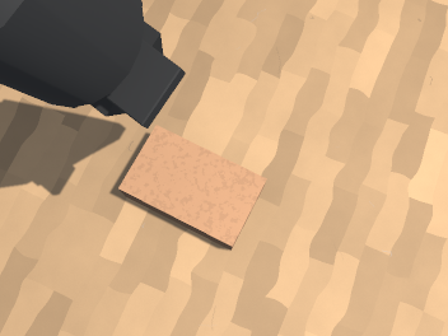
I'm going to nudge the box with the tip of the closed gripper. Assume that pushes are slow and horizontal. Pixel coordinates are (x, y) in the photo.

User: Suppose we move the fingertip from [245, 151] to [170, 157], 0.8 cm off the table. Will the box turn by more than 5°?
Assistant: Yes.

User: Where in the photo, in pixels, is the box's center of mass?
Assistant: [193, 187]

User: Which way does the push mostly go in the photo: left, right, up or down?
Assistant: left
